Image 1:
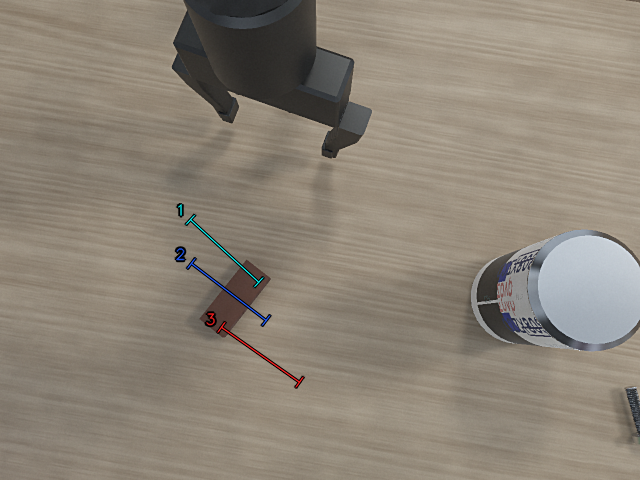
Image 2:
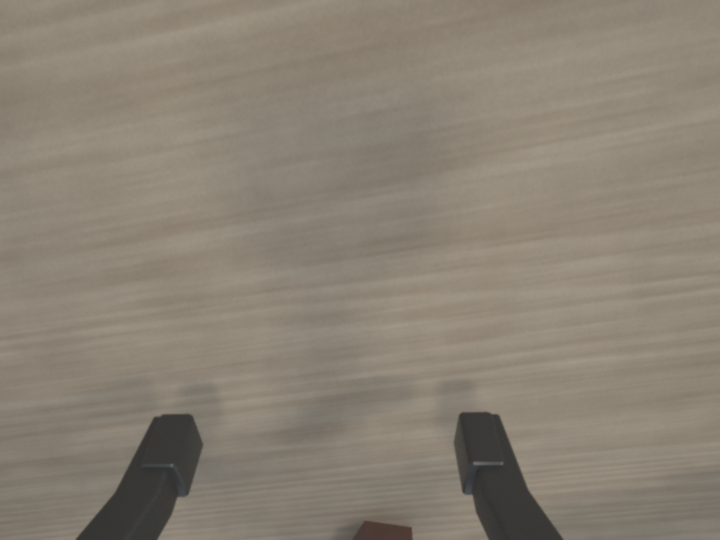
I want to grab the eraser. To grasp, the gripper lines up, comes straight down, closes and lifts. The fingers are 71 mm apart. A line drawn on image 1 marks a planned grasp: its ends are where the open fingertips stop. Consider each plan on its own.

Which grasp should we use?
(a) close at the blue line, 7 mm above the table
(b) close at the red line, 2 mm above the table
(a)
